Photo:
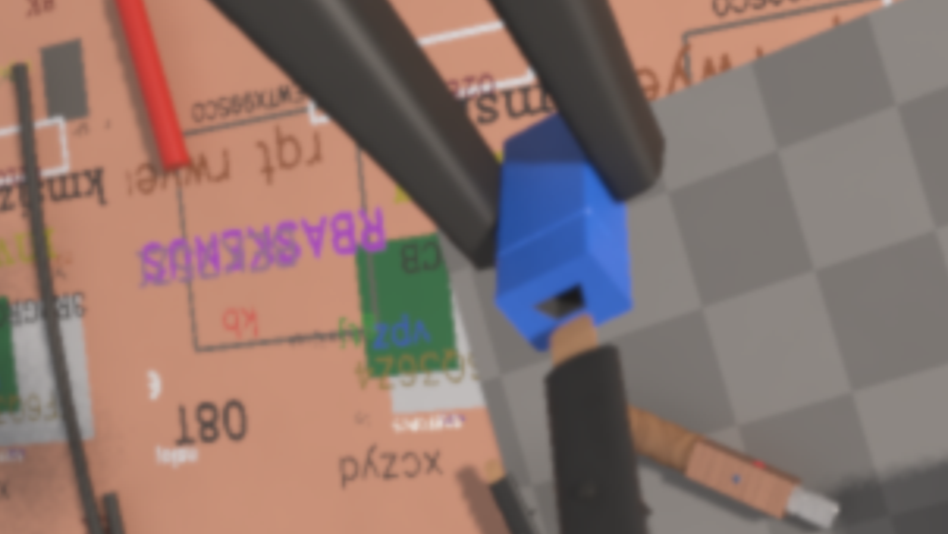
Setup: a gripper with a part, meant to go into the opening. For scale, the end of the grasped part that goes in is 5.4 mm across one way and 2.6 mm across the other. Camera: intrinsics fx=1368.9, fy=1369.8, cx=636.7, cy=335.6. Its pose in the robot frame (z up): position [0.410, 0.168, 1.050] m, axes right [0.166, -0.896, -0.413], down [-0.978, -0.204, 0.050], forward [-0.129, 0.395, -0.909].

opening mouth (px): [563, 304]
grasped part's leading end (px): [575, 323]
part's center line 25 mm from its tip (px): [598, 498]
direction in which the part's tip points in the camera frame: [-0.12, -0.69, 0.71]
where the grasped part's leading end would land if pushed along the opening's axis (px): [575, 307]
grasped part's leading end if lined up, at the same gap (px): [563, 320]
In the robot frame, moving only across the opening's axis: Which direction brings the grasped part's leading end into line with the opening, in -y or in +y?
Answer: +y
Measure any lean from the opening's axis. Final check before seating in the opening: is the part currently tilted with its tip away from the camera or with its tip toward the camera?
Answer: It is tilted with its tip 2.9° toward the camera.
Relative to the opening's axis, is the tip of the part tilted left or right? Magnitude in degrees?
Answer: left, 4.4°
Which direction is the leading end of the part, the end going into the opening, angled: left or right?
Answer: left
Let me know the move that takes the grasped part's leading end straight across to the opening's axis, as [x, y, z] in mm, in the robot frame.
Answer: [0.1, 1.1, 0.8]
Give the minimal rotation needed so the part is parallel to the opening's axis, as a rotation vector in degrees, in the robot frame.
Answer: [-4, 3, -1]
